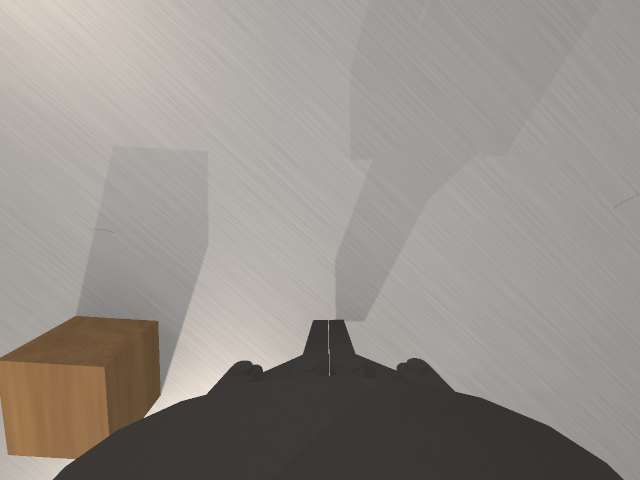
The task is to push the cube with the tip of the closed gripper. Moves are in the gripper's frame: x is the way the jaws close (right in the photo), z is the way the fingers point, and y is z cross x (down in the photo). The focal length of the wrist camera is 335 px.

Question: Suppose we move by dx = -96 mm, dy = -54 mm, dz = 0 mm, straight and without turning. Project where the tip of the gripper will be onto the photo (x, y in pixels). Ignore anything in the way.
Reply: [18, 197]

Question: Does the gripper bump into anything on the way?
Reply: No.

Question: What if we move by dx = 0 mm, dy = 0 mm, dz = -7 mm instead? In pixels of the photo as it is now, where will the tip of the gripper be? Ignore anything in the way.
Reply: [329, 362]

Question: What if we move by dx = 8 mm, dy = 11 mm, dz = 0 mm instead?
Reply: [353, 382]

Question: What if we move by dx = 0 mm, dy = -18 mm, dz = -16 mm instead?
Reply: [328, 323]

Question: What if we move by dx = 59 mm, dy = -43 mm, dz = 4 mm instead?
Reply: [511, 219]
